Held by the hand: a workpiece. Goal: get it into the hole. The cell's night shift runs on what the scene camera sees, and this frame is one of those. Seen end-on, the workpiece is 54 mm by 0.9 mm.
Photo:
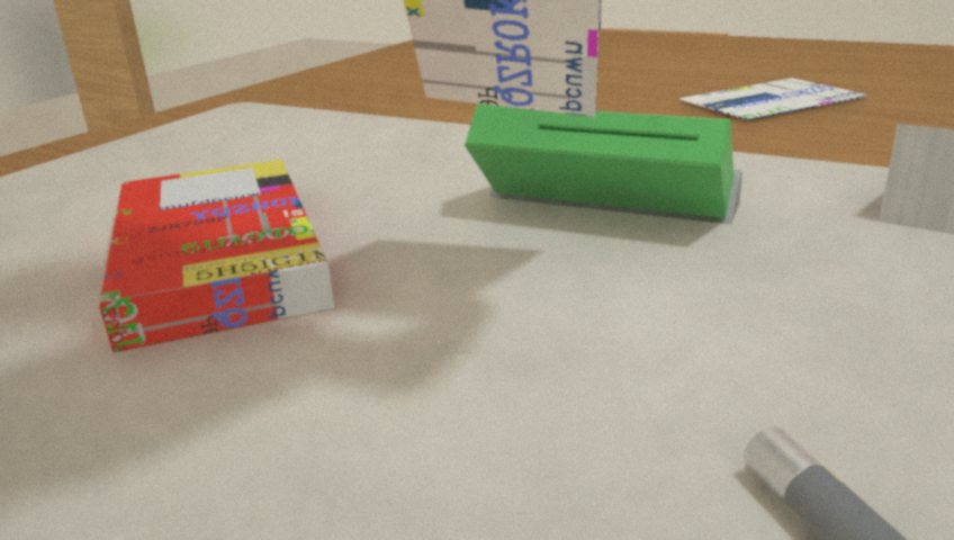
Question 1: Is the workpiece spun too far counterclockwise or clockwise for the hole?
Counterclockwise
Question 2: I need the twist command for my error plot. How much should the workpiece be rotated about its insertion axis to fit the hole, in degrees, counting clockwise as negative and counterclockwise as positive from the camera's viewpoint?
-3.8°
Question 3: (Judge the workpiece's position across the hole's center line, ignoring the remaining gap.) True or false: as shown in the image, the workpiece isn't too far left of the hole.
False
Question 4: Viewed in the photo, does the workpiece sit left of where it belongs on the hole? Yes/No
Yes
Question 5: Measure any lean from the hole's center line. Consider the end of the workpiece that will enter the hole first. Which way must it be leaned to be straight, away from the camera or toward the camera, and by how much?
Away from the camera, 3.4°
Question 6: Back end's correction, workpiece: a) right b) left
b
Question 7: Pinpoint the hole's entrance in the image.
(614, 132)
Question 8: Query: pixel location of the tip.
(508, 106)
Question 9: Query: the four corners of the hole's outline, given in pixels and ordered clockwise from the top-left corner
(541, 125), (694, 136), (693, 139), (540, 128)
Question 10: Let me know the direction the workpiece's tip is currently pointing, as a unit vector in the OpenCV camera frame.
[0.11, 0.49, 0.87]
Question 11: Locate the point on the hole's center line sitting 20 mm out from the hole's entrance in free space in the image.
(603, 99)
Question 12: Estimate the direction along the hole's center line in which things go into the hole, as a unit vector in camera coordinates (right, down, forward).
[0.32, 0.36, 0.88]
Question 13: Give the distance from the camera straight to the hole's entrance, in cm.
27.0 cm
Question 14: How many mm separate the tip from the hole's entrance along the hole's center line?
29 mm
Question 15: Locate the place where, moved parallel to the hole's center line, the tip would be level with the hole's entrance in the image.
(532, 152)
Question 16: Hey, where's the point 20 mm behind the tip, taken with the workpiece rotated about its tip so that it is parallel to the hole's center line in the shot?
(489, 68)
